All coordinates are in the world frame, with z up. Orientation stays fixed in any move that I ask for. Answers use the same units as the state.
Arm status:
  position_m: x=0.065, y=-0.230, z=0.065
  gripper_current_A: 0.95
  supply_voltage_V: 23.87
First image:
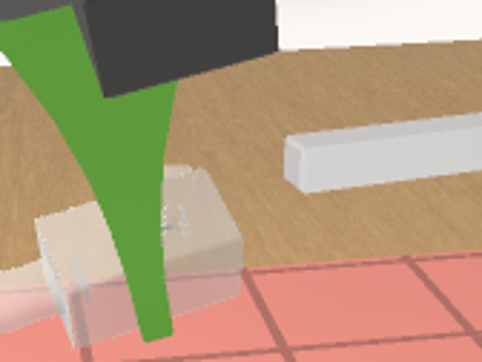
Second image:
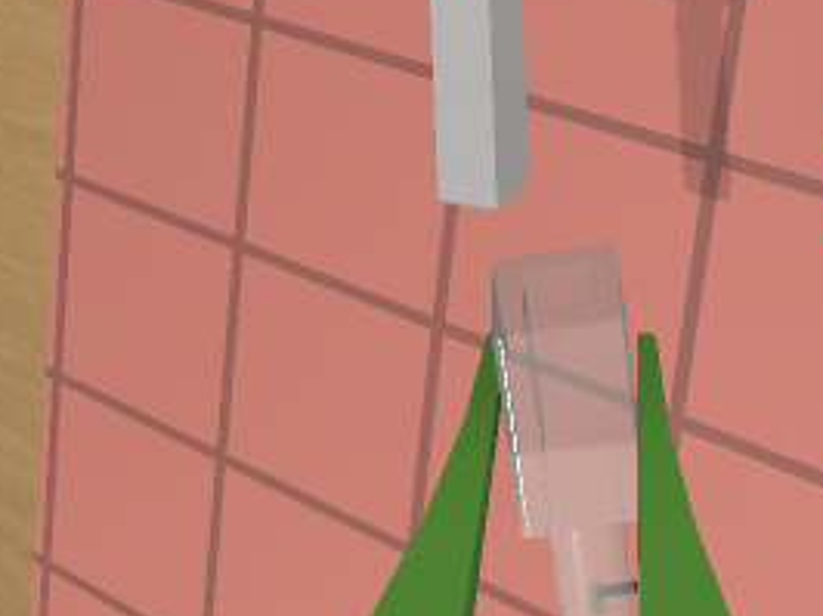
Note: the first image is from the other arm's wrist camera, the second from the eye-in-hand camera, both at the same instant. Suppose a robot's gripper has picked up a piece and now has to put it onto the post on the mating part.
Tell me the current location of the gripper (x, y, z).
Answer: x=0.065, y=-0.230, z=0.065

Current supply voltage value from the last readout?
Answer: 23.87 V
